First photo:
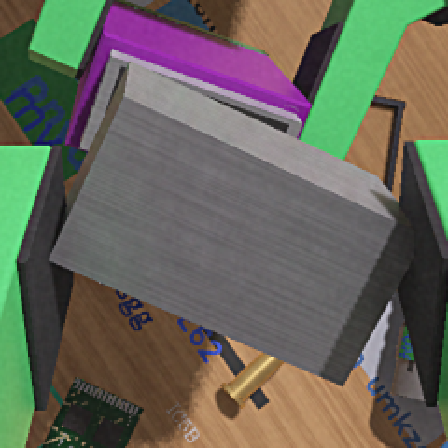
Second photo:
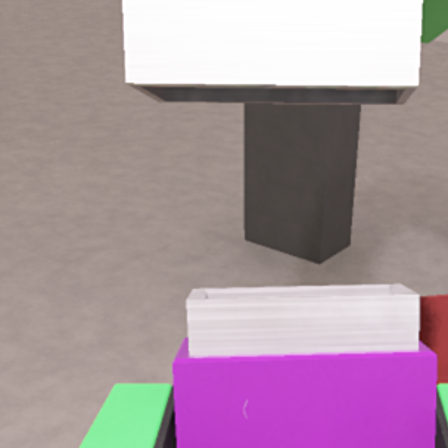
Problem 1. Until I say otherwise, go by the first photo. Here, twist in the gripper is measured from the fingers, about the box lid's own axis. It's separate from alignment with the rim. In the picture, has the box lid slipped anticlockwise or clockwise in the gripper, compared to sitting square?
clockwise
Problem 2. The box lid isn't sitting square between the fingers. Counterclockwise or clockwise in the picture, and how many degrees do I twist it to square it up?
Counterclockwise, 27°
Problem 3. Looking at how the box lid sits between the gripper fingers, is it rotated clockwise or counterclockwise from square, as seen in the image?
Clockwise
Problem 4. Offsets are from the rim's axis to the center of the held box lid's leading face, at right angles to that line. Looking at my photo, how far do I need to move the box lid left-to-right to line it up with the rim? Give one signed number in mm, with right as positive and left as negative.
-2.8 mm
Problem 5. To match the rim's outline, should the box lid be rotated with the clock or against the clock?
against
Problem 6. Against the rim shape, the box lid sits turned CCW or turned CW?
CW
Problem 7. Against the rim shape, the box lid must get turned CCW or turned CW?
CCW
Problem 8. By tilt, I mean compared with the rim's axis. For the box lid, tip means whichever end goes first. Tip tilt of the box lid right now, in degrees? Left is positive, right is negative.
-2°
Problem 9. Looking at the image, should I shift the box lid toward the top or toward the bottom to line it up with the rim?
Shift it toward the top of the image.
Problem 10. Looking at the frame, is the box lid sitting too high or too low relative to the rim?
Too low
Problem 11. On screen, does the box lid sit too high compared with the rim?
No
